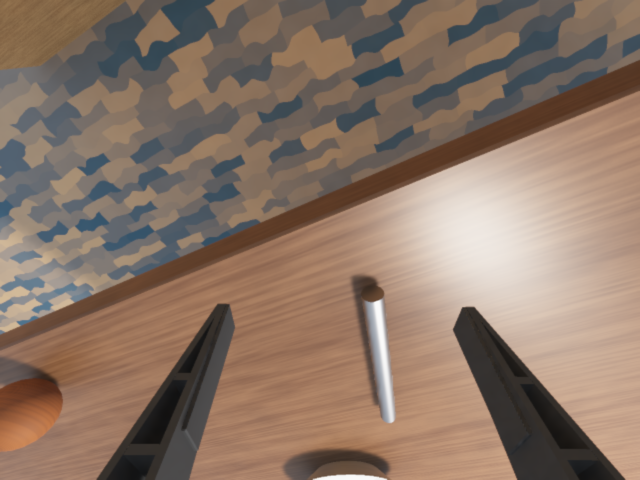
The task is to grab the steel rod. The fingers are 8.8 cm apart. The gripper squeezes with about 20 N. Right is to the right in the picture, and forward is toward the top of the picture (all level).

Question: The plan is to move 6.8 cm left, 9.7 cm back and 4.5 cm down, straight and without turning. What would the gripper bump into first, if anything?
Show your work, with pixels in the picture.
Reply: Path of the gripper's tip: (344, 316) to (239, 357)
Height above the table: 7.6 cm to 3.1 cm
Nothing is in the way.
Answer: Nothing

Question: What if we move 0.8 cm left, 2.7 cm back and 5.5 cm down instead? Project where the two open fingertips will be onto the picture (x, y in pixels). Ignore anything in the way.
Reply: (250, 273) and (396, 275)

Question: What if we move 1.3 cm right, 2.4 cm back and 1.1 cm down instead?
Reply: (274, 331) and (461, 333)

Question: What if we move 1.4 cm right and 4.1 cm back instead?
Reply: (276, 373) and (462, 375)

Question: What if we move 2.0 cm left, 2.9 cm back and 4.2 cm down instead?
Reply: (225, 291) and (380, 293)
